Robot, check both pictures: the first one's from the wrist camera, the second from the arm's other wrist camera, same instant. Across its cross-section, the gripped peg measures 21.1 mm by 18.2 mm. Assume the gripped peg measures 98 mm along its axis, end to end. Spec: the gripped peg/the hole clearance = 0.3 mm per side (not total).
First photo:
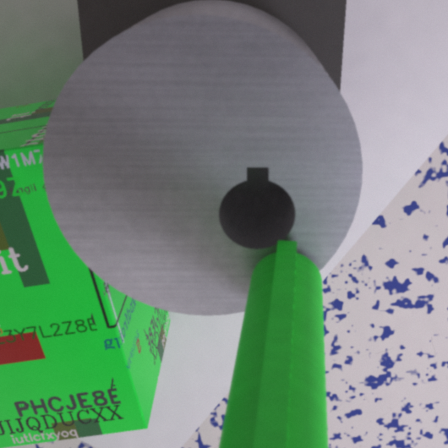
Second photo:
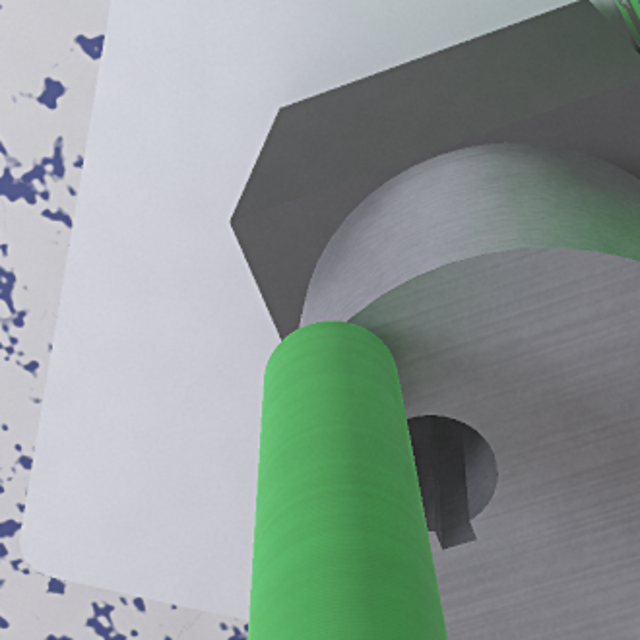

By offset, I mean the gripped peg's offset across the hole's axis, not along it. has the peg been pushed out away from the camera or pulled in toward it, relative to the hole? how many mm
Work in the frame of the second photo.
pulled in toward the camera, 14.1 mm
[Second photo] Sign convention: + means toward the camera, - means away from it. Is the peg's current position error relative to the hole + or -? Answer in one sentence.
The error is +.
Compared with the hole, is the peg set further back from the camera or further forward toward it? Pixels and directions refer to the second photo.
Further forward
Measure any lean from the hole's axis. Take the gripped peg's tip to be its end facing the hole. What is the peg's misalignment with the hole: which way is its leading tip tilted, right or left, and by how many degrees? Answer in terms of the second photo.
Left, 6 degrees
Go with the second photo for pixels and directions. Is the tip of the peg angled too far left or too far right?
Too far left
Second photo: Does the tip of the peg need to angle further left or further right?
Further right
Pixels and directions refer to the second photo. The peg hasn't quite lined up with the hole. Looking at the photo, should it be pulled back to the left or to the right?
It should be pulled back to the right.
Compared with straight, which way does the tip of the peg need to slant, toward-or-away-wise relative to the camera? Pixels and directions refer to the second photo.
Toward the camera
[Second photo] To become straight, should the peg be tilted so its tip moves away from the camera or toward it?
It should be tilted so its tip moves toward the camera.
